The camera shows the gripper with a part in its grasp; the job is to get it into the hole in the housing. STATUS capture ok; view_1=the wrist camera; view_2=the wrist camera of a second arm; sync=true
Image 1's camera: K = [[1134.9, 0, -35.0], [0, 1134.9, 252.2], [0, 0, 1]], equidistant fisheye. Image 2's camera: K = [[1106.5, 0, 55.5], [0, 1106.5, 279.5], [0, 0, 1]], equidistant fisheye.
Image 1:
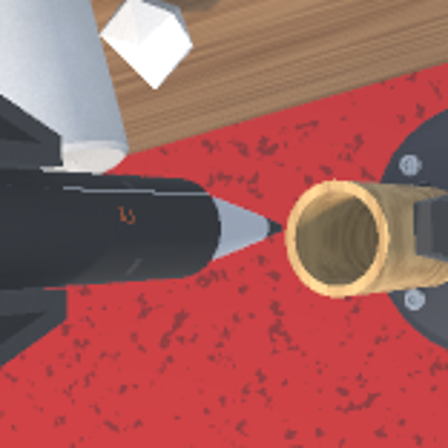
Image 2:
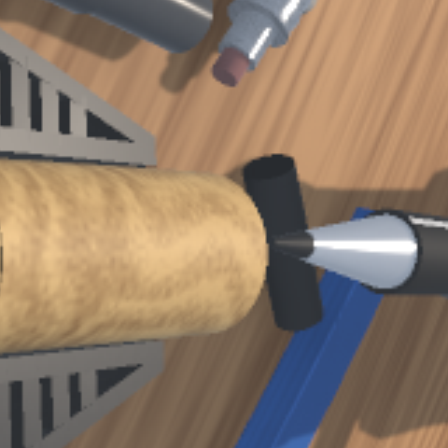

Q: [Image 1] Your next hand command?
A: Swing the part's rear end 3 degrees away from the viewer, pivoting on its leading end. Move the part 1.9 mm toward the bottom of the picture and 1.4 mm toward the viewer. Then slide it straight in.
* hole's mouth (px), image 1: [336, 238]
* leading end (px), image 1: [279, 227]
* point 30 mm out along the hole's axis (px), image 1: [245, 240]
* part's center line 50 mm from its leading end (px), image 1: [92, 228]
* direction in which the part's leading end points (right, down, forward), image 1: [0.68, -0.02, 0.73]
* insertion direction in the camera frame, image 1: [0.71, -0.02, 0.70]
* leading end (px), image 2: [271, 242]
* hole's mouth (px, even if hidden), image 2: [202, 253]
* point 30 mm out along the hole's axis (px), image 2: [334, 251]
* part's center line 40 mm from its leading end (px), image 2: [413, 254]
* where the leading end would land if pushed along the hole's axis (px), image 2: [189, 242]
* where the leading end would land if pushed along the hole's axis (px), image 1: [328, 227]
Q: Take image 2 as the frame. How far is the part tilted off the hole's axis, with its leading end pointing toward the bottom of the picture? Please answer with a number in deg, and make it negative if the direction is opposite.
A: -3
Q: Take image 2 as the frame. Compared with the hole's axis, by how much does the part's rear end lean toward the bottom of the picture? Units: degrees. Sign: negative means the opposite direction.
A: 3
